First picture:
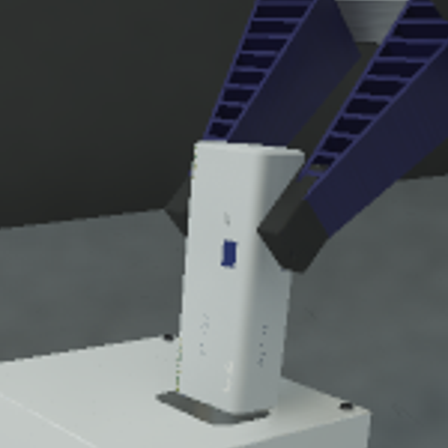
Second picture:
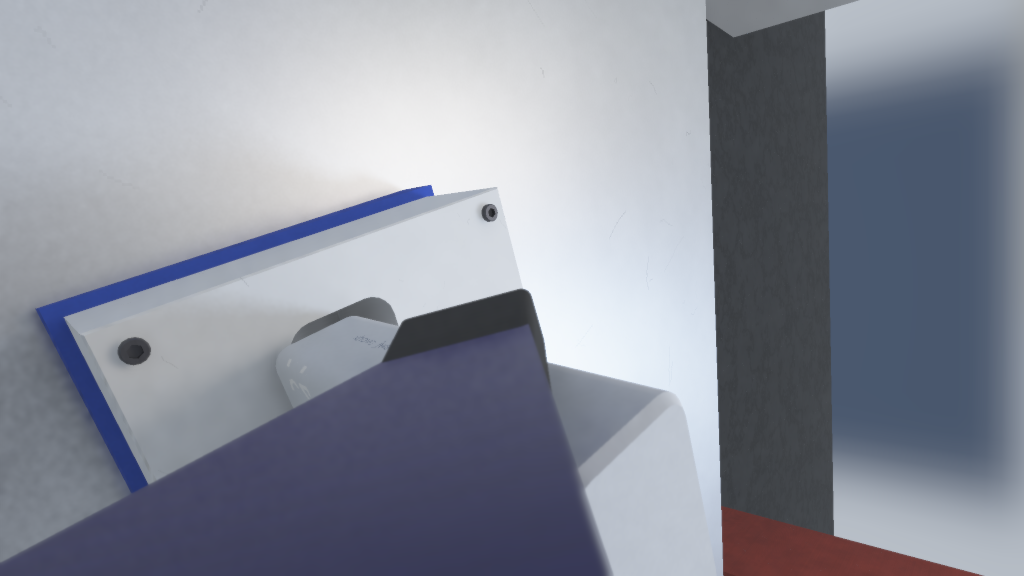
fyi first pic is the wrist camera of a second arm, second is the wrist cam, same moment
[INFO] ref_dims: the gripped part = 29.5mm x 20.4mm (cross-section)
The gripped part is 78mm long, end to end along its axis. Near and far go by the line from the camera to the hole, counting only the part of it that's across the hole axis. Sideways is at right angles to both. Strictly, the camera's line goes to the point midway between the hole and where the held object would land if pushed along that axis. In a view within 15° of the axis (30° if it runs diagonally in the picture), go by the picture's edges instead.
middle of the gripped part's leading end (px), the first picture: (225, 400)
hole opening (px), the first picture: (212, 404)
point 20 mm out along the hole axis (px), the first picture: (216, 343)
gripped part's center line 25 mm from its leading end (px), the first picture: (232, 323)
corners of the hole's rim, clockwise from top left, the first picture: (148, 395), (205, 383), (278, 414), (218, 428)
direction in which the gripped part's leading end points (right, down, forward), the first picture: [-0.07, 0.95, 0.30]
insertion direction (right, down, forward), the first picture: [-0.05, 0.94, 0.33]
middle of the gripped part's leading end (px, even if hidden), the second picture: (342, 393)
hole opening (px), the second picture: (362, 381)
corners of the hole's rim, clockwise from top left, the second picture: (281, 334), (386, 288), (429, 419), (338, 478)
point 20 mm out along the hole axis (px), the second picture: (412, 399)
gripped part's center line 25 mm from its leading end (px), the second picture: (401, 422)
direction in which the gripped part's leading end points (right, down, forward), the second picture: [-0.65, -0.07, 0.75]
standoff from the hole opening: 0.6 mm
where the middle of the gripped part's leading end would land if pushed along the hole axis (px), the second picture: (340, 392)
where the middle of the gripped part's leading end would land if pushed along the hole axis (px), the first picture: (225, 402)
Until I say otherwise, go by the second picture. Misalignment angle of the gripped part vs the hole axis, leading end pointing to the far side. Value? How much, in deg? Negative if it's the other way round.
+1
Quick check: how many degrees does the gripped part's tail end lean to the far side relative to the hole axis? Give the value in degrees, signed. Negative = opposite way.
-1
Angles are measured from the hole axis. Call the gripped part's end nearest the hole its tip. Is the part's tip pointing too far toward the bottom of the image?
No
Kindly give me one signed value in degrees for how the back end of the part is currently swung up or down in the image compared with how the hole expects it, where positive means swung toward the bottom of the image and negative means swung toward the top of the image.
+2°
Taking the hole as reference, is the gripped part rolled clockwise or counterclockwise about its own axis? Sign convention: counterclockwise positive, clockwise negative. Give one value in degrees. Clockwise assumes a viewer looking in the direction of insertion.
+2
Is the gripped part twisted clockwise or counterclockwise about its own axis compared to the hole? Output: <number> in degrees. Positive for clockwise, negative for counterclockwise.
-2
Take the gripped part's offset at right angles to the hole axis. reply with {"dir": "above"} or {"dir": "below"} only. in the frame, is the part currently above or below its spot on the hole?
{"dir": "below"}
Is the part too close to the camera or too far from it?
Too close
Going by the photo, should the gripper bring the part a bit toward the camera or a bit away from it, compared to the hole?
A bit away from the camera, 3.8 mm.
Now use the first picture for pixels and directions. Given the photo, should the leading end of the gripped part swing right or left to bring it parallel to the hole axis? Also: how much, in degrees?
1° right
